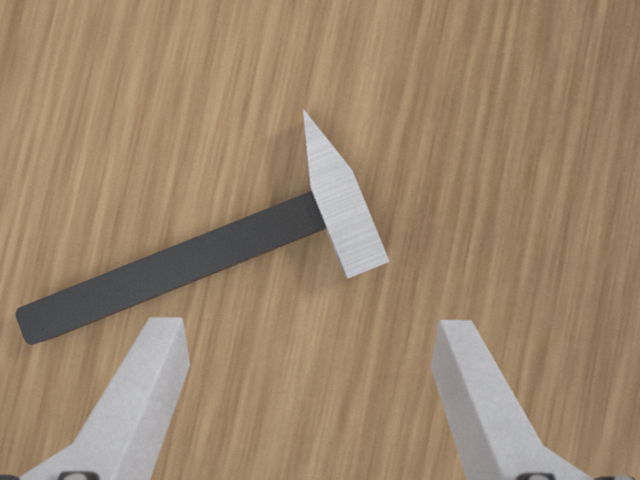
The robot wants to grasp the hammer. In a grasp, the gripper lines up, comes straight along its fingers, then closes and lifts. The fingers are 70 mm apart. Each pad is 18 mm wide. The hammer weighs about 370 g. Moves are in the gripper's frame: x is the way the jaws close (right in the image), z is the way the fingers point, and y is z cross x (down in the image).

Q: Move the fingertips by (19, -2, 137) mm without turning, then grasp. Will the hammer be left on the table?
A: No

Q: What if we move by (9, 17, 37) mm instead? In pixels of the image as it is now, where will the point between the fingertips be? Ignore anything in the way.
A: (334, 312)

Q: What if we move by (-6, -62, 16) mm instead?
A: (289, 108)

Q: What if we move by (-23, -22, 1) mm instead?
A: (223, 274)

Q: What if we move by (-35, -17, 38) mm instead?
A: (209, 229)
